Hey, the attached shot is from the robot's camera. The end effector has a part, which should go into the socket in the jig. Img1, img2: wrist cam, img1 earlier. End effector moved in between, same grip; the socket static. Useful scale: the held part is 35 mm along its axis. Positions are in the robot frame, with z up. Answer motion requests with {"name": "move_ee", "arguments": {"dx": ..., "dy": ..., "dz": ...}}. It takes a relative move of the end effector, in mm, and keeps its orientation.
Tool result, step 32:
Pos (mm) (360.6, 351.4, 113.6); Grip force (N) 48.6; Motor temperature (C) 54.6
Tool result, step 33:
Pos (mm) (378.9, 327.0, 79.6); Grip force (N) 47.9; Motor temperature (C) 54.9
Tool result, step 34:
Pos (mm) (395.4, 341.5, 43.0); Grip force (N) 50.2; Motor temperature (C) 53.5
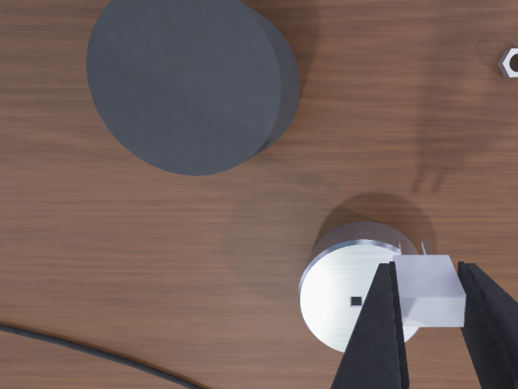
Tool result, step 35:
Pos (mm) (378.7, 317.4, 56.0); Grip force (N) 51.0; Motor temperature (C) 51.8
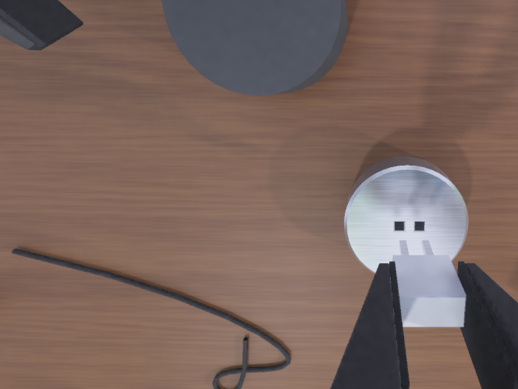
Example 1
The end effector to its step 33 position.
{"name": "move_ee", "arguments": {"dx": 0.2, "dy": 9.6, "dz": 23.6}}
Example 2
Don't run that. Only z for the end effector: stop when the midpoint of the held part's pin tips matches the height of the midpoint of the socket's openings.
{"name": "move_ee", "arguments": {"dx": 0.0, "dy": 0.0, "dz": -13.2}}
